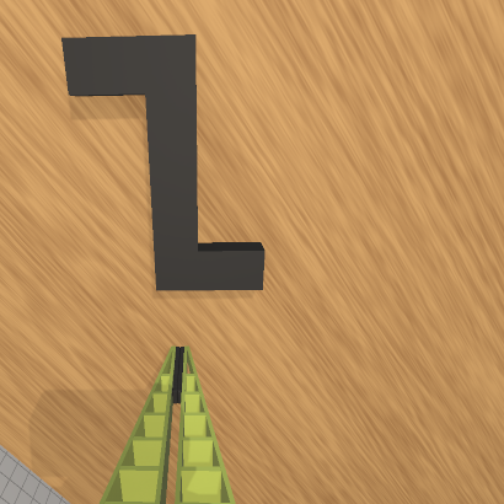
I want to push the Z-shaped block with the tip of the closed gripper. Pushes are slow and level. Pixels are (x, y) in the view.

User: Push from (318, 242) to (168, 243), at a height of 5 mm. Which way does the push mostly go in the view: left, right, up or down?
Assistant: left

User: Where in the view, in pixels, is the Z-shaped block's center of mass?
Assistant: (174, 176)

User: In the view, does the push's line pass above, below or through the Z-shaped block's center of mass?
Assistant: Below it

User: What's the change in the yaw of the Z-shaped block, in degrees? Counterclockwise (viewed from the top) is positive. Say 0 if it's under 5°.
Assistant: -23
